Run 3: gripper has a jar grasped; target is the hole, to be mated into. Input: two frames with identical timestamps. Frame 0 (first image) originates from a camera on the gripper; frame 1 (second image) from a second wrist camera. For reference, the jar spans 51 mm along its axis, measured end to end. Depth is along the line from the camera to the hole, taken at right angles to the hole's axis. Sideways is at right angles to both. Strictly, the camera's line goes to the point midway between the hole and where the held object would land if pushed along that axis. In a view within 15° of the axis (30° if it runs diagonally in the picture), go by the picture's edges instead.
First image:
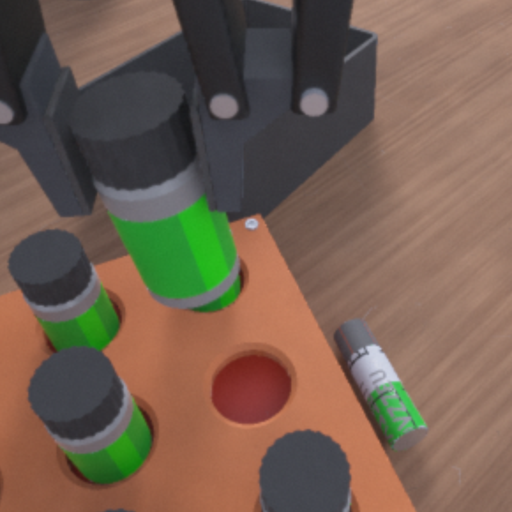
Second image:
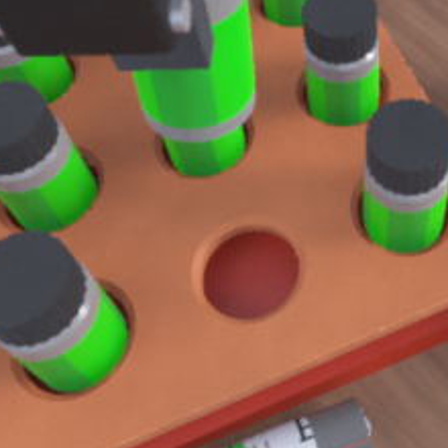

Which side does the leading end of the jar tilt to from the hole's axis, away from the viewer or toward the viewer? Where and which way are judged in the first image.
toward
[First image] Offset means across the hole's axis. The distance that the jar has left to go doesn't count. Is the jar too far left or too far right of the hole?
left
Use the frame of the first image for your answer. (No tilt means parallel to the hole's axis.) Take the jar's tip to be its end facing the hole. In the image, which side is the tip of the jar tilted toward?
Right
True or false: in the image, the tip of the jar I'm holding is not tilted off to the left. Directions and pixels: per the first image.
True
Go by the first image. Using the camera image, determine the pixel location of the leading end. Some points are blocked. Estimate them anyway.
(194, 275)
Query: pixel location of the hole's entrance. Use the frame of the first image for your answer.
(250, 382)
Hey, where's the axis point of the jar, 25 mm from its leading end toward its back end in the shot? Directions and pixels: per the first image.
(165, 203)
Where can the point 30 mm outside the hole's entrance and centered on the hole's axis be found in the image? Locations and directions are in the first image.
(242, 336)
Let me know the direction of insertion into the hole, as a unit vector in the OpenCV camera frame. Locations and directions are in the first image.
[0.00, 0.63, 0.77]
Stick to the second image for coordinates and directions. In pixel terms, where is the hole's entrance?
(248, 267)
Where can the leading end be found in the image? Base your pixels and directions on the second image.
(200, 105)
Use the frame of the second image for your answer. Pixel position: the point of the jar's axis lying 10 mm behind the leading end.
(195, 72)
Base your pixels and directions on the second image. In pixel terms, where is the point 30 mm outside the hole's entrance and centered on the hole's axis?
(233, 216)
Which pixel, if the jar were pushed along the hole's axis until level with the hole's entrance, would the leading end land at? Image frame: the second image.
(241, 238)
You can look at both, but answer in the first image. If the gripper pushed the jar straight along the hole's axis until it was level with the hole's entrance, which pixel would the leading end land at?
(224, 391)
